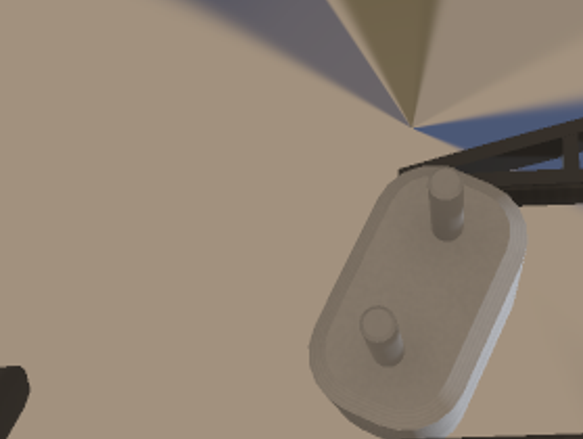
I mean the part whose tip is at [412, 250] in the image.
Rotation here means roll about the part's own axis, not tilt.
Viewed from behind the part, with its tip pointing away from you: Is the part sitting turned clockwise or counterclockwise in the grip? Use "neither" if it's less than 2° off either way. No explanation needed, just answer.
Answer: Counterclockwise
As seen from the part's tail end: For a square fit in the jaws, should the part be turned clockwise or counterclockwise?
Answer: Clockwise
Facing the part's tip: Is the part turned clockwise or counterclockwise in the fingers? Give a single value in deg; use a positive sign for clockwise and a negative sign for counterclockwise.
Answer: +25
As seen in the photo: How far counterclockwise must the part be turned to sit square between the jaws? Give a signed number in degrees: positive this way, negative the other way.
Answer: +25
